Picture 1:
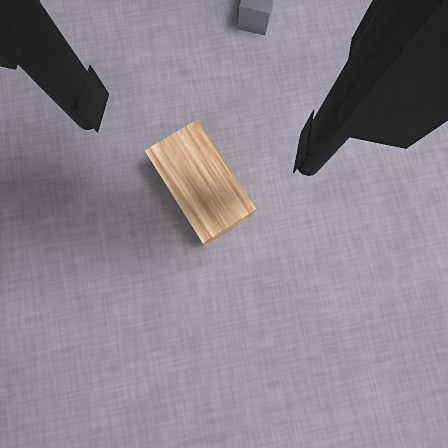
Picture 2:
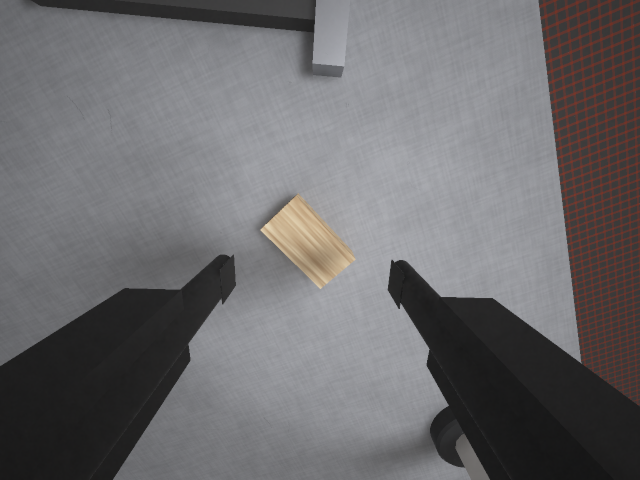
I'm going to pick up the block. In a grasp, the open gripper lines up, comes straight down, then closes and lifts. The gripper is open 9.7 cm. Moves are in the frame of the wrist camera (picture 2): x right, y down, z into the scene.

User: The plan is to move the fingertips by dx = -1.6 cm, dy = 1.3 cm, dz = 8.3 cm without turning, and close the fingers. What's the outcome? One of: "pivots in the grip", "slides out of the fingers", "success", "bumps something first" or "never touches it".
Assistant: slides out of the fingers

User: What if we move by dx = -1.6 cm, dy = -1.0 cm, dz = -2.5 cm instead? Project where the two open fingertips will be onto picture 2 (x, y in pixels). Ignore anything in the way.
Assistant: (188, 257) and (372, 263)

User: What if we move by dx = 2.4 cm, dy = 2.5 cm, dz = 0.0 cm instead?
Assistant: (274, 310) and (427, 314)

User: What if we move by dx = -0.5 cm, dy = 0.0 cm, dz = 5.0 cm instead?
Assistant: (249, 262) and (366, 266)

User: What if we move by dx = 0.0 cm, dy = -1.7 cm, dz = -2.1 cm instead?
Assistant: (221, 243) and (400, 249)
